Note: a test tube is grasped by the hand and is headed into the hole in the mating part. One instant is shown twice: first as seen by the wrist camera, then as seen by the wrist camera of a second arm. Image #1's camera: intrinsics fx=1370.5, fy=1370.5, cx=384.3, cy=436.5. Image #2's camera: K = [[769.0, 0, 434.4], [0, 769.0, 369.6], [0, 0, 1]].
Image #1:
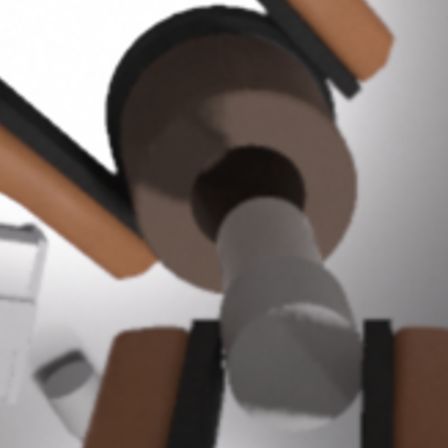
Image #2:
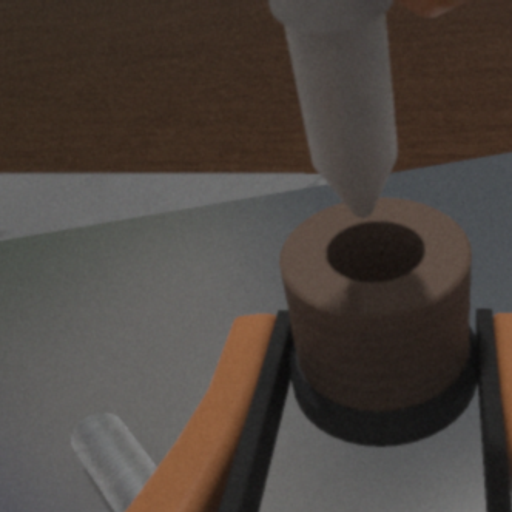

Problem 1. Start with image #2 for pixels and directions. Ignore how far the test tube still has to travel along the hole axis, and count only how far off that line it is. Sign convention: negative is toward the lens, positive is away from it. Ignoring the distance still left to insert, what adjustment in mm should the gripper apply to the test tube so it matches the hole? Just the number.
1.2
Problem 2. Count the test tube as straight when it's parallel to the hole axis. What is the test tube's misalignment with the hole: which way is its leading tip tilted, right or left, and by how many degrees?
Right, 2 degrees
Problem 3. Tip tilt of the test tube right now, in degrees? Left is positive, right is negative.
-2°
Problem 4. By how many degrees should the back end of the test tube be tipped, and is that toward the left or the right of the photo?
2°, toward the right.
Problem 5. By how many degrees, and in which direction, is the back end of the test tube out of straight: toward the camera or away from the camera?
8°, toward the camera
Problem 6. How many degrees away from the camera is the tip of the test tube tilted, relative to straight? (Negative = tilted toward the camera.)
8°
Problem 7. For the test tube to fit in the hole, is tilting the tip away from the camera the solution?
No
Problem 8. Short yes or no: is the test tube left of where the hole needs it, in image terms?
Yes
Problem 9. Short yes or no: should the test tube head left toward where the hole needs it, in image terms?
No
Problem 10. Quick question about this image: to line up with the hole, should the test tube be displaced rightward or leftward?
It should be displaced rightward.
